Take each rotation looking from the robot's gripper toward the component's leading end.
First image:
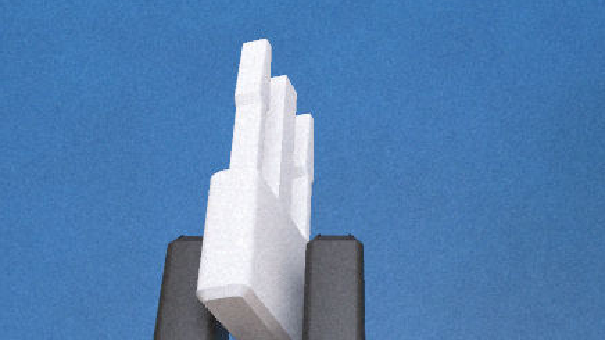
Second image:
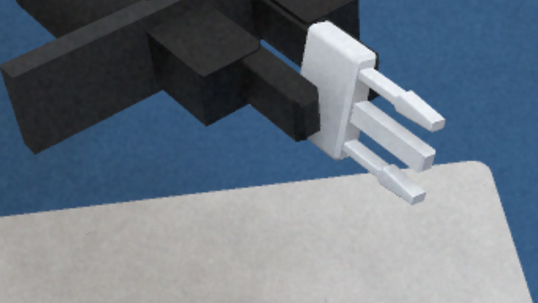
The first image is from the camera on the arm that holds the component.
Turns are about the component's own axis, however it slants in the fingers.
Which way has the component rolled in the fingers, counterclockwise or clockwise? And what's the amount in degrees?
Counterclockwise, 16°
